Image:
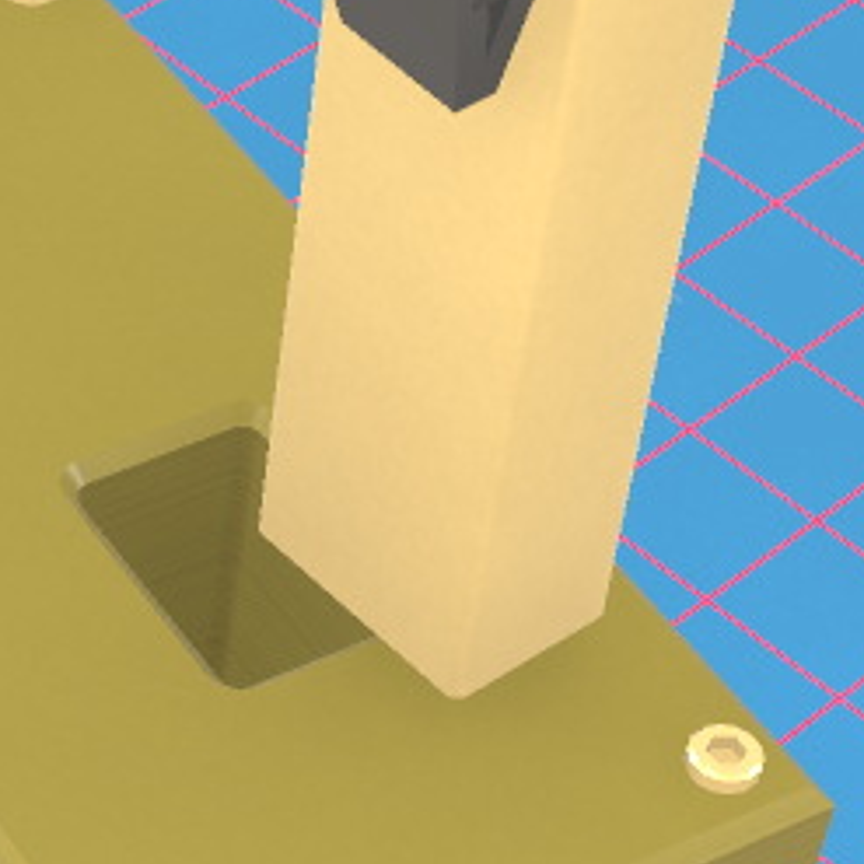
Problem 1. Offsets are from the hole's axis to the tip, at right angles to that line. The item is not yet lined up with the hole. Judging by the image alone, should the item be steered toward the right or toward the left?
Toward the left
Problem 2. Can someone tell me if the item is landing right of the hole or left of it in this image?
It's landing right of it.
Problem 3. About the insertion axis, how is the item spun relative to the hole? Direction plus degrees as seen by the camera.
CCW 8.4°
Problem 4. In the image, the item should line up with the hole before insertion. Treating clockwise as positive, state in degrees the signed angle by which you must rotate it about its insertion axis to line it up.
+8.4°
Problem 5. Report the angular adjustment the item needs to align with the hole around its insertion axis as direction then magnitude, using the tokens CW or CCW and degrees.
CW 8.4
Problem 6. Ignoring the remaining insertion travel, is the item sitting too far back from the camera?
No.
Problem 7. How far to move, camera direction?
2 mm away from the camera.
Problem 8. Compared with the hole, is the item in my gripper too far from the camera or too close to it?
It's too close to the camera.
